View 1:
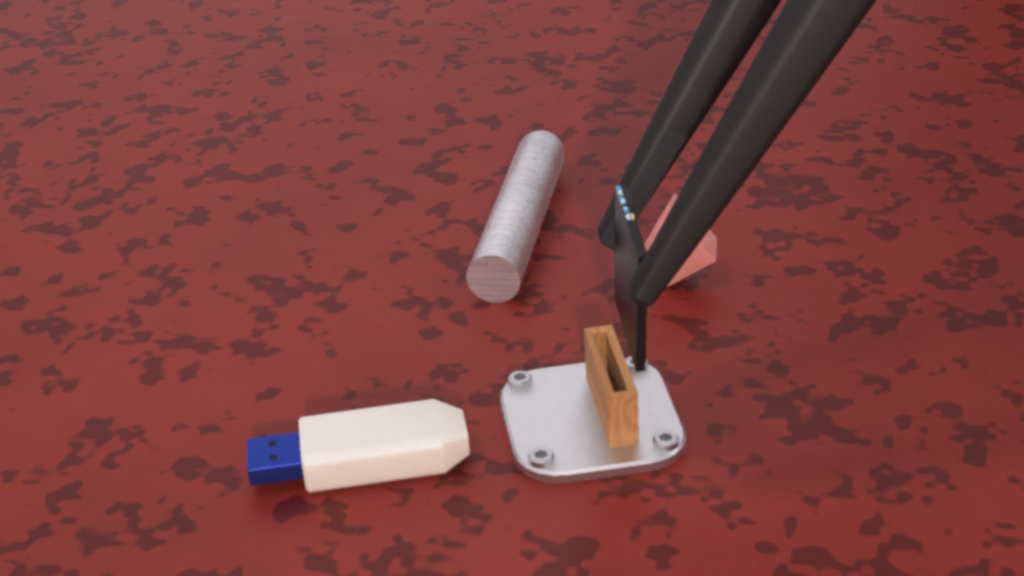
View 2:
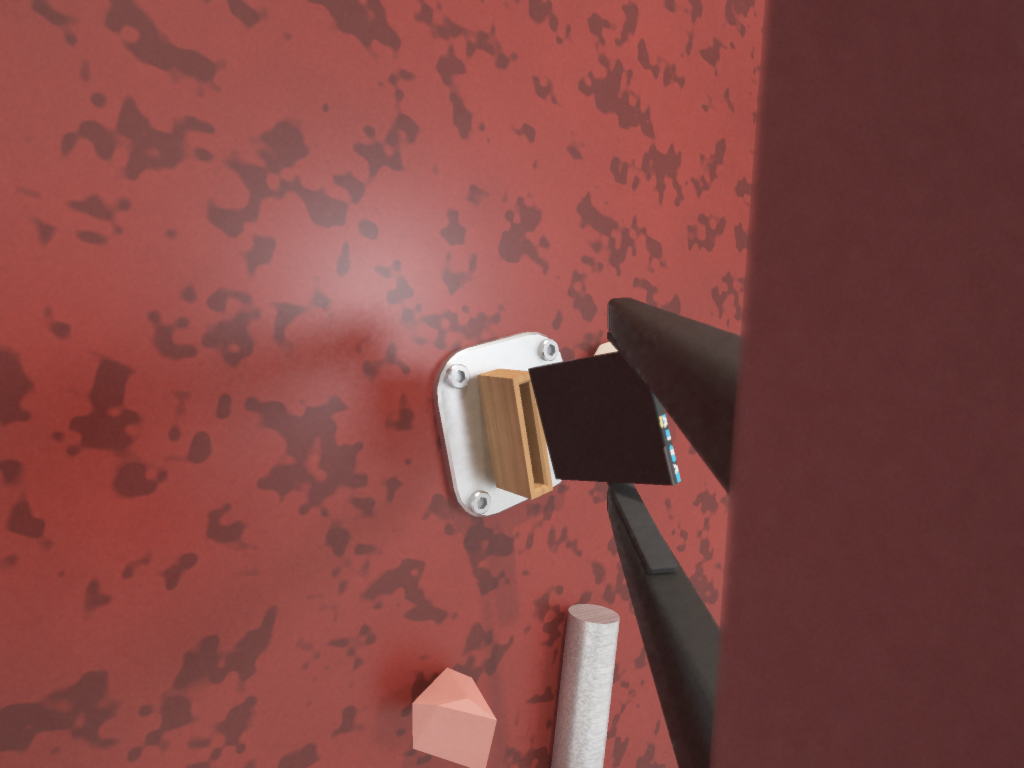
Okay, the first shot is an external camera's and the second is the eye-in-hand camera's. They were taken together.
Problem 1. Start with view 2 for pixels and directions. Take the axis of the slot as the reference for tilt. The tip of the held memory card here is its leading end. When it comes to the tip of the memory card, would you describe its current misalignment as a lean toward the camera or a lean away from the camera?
Away
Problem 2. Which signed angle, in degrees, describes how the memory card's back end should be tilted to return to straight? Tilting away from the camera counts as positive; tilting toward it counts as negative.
+4°
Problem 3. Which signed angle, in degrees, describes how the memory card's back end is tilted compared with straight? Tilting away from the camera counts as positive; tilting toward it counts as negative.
-4°
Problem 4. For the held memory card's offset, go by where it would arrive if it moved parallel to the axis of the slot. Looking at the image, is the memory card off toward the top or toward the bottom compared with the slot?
It's off toward the top of the image.
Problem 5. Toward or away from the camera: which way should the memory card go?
Away from the camera
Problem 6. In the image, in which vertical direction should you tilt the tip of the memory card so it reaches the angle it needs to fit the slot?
Up
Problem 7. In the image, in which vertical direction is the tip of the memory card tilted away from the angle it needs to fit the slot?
Down
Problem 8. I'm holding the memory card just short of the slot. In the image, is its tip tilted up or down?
Down
